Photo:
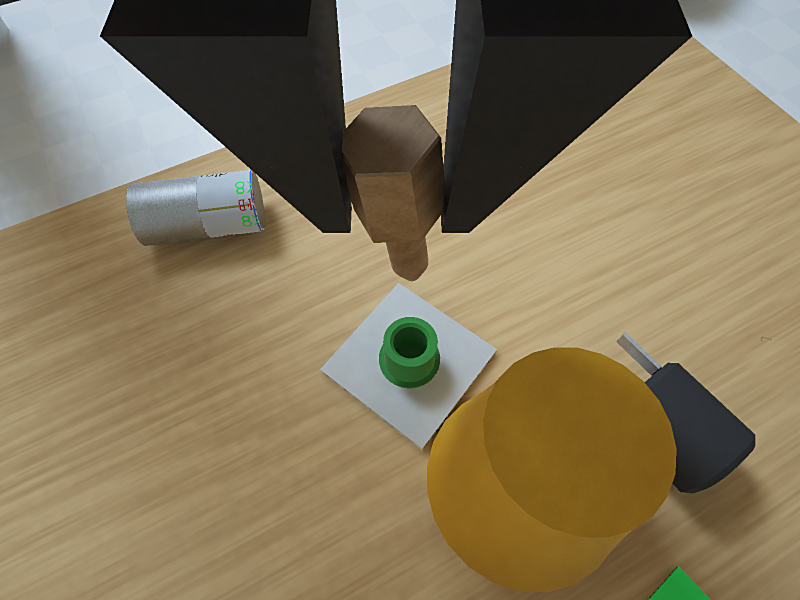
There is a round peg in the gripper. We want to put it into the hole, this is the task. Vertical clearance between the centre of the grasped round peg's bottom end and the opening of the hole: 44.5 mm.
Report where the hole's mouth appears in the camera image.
(410, 341)

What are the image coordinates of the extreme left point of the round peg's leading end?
(403, 274)

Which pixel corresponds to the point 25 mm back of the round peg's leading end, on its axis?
(401, 219)

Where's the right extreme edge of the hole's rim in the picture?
(427, 342)

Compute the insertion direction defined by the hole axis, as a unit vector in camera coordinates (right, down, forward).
[0.00, 0.47, 0.88]

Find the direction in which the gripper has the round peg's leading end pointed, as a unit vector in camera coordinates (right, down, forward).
[0.13, 0.48, 0.87]

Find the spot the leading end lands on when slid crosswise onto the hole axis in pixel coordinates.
(414, 276)

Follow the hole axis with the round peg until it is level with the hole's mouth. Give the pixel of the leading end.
(408, 339)

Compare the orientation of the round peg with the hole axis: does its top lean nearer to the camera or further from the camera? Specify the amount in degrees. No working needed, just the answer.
0°

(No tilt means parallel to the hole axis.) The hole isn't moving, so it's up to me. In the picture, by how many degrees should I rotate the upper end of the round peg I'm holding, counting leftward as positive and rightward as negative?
-7°

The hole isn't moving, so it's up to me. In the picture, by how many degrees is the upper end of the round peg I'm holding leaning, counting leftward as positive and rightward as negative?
7°

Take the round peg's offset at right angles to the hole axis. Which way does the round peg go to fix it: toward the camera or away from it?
Toward the camera, 0.7 mm.

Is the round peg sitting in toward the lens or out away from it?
out

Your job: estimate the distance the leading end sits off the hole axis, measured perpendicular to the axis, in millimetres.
0.9
